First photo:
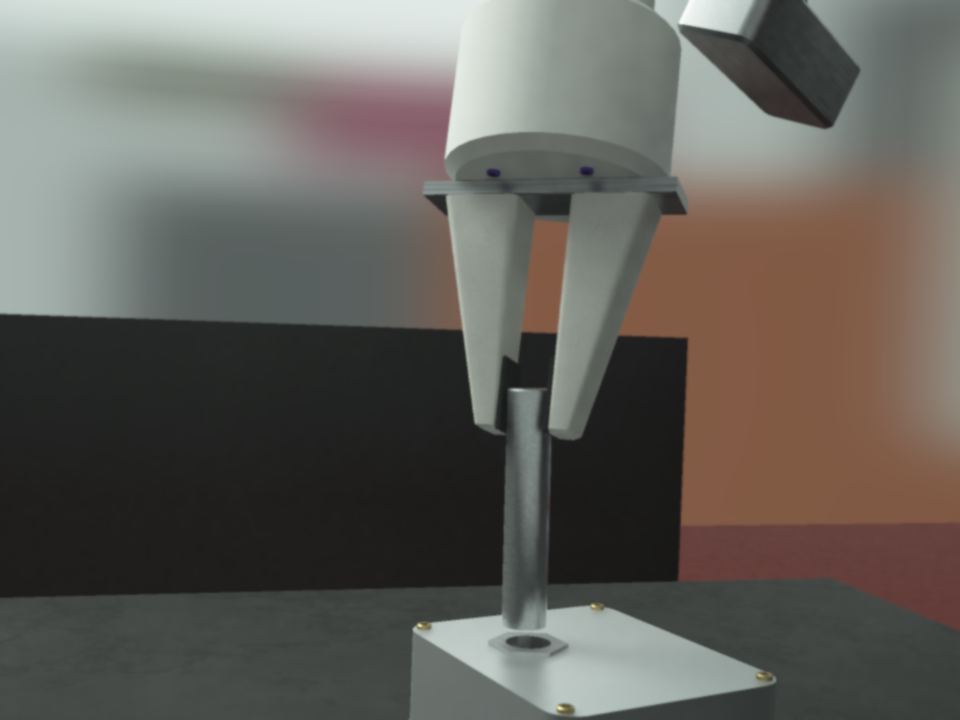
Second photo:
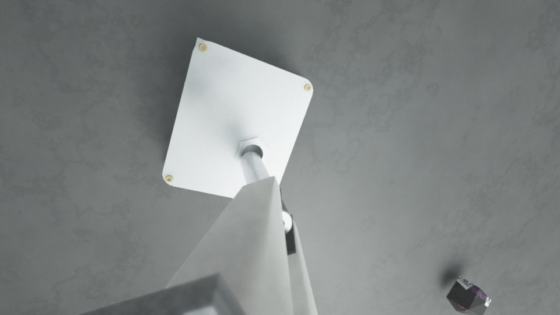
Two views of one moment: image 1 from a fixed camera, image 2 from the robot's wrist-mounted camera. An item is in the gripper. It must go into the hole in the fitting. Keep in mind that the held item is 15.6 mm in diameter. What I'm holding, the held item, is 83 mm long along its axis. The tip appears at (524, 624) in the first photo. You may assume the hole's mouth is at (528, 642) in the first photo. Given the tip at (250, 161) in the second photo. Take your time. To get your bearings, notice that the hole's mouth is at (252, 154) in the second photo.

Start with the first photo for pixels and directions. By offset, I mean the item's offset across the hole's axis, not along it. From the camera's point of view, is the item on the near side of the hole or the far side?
The far side.
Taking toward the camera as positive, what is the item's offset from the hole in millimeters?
-4.1 mm
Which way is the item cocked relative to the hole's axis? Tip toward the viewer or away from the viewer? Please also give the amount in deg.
0 degrees
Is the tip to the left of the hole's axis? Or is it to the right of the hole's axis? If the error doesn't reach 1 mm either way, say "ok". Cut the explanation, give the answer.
left
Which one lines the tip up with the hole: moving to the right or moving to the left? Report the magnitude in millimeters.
right, 1.7 mm
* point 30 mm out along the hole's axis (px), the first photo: (531, 556)
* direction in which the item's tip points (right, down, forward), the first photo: [-0.02, 1.00, 0.02]
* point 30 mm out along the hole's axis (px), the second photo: (259, 168)
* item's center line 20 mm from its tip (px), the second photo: (255, 172)
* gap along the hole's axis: 4.9 mm
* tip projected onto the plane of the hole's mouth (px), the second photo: (250, 159)
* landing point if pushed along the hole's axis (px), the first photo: (523, 638)
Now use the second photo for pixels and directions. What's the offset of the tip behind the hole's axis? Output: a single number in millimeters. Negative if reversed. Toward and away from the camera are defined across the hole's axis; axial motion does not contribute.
2.9
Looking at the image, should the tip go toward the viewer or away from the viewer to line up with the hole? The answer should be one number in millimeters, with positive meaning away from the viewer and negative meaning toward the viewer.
-2.9
